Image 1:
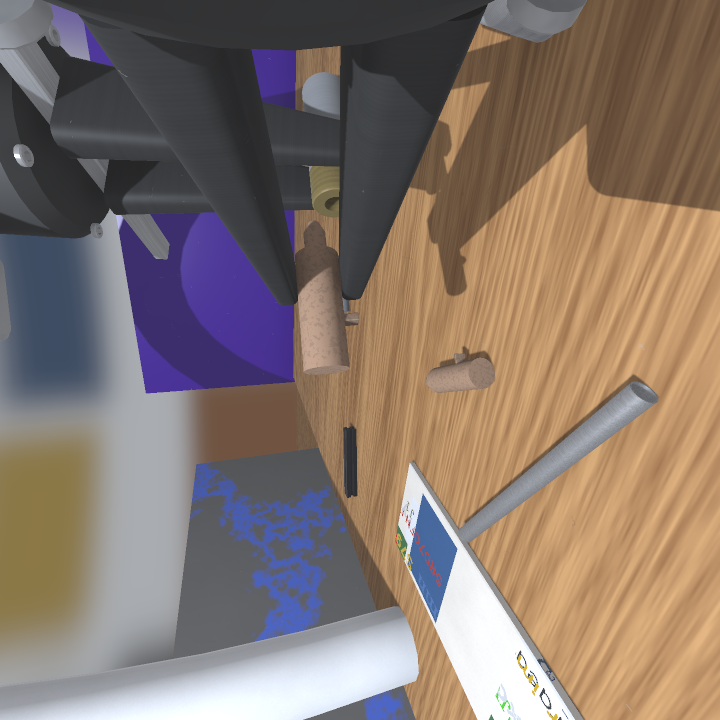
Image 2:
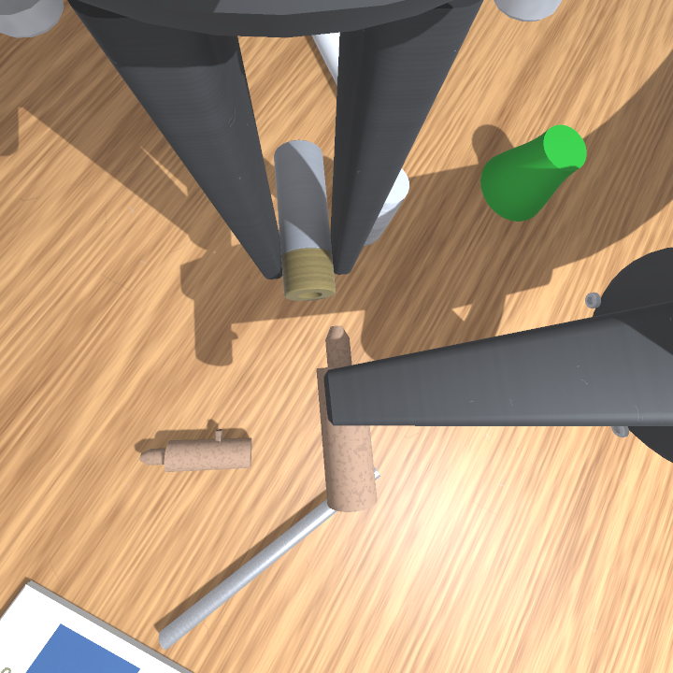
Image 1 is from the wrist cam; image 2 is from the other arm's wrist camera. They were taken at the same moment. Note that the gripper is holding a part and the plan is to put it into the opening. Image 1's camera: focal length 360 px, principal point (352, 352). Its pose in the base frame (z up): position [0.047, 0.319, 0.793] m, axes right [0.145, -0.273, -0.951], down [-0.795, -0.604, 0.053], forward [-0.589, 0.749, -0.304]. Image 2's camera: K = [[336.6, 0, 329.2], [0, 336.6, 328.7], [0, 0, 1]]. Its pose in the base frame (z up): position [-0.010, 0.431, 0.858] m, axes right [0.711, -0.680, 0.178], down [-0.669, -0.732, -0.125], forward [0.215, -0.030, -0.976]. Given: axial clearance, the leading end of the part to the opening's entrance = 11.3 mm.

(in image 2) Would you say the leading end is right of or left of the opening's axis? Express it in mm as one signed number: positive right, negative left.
6.7
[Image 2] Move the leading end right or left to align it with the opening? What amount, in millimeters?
left, 6.7 mm
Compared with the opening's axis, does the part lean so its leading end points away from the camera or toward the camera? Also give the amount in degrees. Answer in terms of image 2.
0 deg
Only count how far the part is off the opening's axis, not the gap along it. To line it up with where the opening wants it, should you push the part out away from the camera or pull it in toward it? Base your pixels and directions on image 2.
Push out
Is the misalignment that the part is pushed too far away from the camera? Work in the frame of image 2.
No
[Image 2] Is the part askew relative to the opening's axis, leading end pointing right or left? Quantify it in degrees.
0 deg
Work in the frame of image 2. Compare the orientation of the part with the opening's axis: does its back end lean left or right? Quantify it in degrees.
0 deg
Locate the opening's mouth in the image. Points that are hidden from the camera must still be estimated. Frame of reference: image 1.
(335, 204)
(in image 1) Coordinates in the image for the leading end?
(313, 223)
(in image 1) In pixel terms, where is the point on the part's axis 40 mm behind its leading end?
(325, 351)
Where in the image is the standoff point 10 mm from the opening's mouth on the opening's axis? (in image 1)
(338, 231)
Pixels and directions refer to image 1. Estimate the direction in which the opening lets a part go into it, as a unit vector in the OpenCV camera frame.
[-0.11, -0.97, 0.22]
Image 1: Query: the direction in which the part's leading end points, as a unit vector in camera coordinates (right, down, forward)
[-0.11, -0.97, 0.22]
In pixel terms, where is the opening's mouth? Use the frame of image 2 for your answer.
(310, 295)
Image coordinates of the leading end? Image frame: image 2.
(336, 326)
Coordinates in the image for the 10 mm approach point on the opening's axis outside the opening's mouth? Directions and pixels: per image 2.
(312, 328)
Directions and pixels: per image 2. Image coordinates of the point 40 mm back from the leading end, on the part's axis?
(350, 479)
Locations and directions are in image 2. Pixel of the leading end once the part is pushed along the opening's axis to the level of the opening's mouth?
(332, 286)
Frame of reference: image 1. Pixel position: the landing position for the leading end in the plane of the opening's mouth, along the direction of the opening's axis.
(310, 191)
